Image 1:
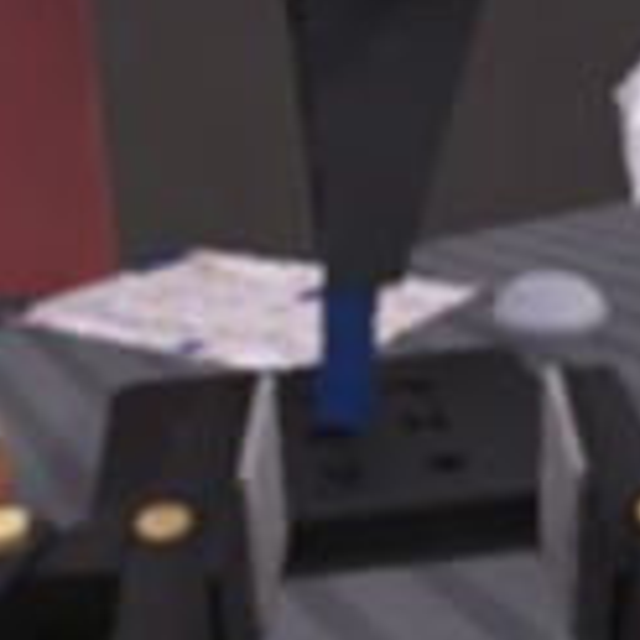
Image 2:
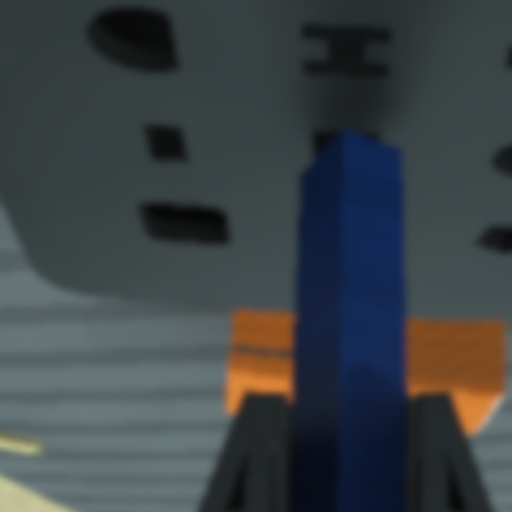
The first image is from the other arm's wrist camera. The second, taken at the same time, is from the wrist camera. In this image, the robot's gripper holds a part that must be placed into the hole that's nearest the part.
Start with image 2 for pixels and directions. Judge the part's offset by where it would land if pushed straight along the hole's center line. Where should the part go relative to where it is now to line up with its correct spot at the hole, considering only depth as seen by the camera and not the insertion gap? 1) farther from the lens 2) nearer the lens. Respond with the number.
1
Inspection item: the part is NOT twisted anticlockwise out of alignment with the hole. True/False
True
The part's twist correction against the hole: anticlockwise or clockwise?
The twist correction is anticlockwise.
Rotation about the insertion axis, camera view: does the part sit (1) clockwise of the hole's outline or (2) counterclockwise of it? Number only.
1
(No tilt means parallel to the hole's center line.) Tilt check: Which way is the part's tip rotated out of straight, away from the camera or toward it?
The tip is rotated 5.5° away from the camera.
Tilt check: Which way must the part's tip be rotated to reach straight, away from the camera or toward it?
The tip must be rotated 5.5° toward the camera.
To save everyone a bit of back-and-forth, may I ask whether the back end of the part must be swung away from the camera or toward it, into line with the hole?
Away
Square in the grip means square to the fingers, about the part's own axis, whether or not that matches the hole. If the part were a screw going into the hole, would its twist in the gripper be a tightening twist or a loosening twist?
It would be a tightening twist of 29.6 degrees.
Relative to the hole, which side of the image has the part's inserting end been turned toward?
Left
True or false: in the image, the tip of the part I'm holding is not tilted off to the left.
False
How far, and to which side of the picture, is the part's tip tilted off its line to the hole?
2.3° to the left
